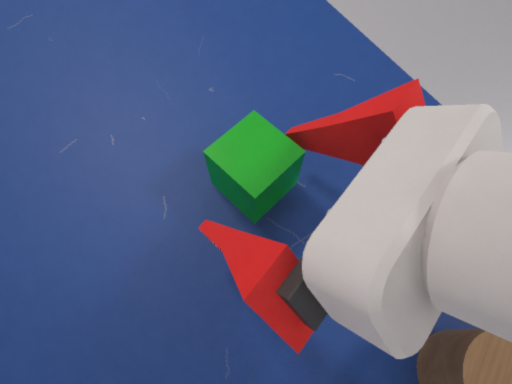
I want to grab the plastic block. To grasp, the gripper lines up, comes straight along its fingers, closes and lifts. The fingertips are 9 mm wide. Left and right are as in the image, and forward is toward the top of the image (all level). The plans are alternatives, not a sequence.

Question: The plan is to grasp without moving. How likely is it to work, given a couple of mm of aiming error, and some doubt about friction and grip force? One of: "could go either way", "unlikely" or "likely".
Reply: likely

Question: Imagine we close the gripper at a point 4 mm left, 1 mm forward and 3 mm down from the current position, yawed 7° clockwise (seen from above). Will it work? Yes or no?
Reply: Yes

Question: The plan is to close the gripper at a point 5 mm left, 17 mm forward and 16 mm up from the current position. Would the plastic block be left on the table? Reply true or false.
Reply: true
